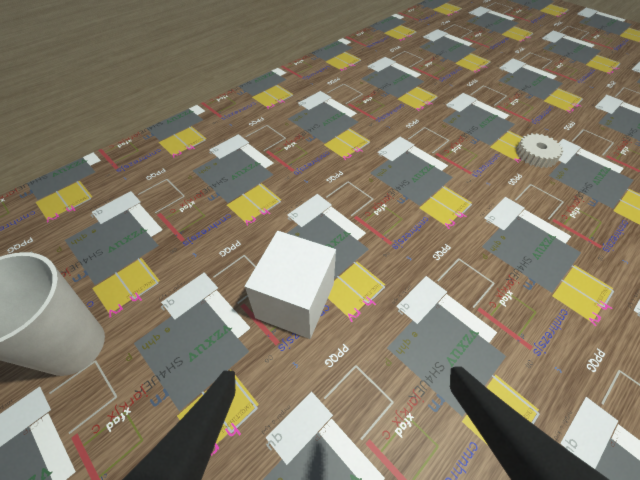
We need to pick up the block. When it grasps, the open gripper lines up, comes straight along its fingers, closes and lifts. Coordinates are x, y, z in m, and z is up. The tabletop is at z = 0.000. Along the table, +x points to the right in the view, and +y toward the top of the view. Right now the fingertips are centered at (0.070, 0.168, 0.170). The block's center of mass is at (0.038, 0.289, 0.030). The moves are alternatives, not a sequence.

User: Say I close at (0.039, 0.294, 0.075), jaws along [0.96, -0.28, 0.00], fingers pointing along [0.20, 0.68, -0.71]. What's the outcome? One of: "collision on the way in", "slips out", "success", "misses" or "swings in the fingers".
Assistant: misses

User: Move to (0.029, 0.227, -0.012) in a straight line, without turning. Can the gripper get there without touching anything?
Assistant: No.

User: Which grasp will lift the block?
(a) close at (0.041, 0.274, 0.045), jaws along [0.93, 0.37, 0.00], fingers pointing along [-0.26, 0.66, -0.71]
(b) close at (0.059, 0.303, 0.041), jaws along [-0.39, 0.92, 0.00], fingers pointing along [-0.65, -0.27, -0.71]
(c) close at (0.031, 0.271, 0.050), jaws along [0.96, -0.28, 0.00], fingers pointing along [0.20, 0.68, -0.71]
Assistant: (c)
